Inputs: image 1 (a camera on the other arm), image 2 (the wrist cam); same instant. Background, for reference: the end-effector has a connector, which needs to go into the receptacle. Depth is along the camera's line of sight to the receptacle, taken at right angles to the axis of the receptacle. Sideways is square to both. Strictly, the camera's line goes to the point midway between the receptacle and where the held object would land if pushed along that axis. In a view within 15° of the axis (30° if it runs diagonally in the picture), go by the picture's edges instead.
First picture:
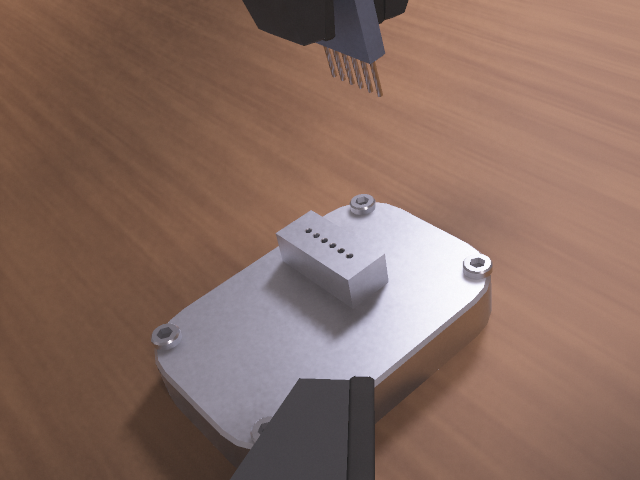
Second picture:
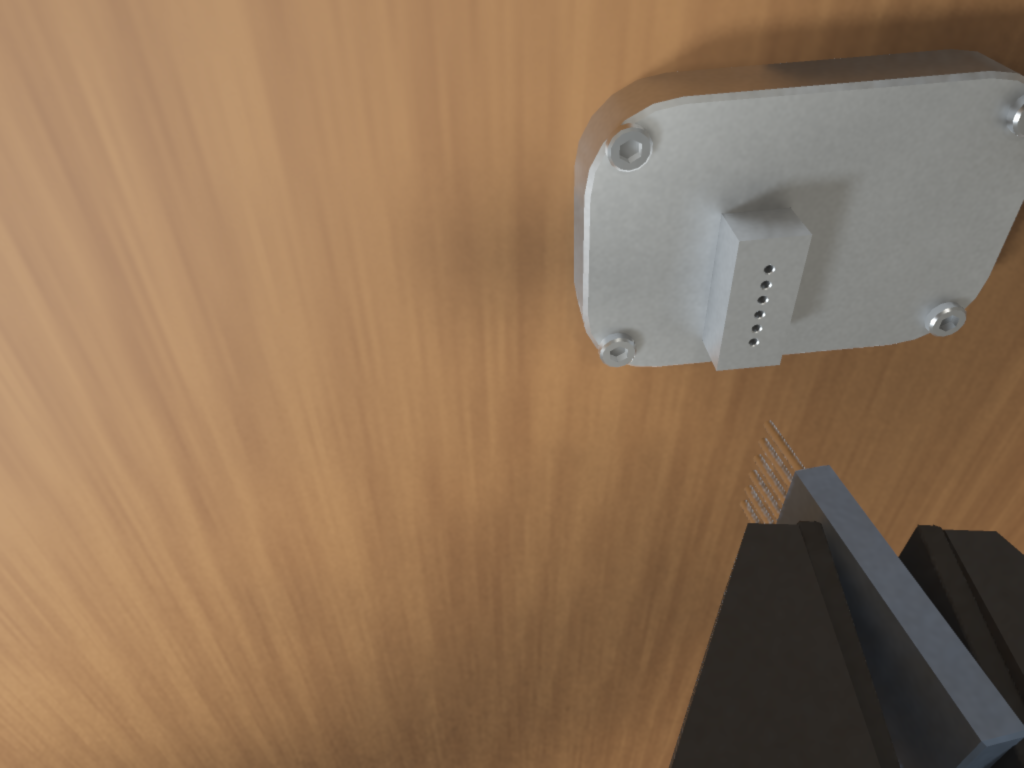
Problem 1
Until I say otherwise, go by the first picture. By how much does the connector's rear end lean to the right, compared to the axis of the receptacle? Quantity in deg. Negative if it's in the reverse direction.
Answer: -6.2
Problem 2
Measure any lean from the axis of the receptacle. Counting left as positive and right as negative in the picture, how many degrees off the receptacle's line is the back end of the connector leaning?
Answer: 6.2°
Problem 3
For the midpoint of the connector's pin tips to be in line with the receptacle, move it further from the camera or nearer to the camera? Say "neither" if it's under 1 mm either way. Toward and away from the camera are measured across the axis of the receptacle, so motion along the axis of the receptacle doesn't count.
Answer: nearer
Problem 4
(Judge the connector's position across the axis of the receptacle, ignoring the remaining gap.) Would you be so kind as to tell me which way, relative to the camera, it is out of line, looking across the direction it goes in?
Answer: Away from the camera
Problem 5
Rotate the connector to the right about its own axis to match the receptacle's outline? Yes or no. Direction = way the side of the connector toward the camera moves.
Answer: yes
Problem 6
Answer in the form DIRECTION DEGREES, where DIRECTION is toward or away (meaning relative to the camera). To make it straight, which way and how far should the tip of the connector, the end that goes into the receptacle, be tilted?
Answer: toward 4.2
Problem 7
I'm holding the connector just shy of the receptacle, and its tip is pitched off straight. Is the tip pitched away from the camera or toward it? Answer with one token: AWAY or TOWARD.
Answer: AWAY
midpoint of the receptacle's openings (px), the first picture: (328, 242)
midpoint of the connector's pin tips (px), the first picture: (356, 85)
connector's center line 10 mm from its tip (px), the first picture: (343, 36)
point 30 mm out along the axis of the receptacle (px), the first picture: (303, 114)
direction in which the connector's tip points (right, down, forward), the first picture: [0.26, 0.69, 0.68]
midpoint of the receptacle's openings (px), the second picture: (761, 307)
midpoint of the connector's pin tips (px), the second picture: (755, 465)
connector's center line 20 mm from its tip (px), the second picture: (858, 627)
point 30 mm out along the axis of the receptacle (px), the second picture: (853, 460)
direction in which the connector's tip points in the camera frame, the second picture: [-0.21, -0.64, 0.74]
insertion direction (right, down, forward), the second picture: [-0.08, -0.65, 0.75]
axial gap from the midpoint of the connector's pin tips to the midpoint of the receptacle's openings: 31 mm
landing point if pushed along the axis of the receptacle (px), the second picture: (681, 305)
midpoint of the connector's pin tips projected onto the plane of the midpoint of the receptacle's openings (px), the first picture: (375, 217)
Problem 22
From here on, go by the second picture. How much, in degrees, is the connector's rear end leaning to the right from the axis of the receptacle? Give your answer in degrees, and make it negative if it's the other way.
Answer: 6.3
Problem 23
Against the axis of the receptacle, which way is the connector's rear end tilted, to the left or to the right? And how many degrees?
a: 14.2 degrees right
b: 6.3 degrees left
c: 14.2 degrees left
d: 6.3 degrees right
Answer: d
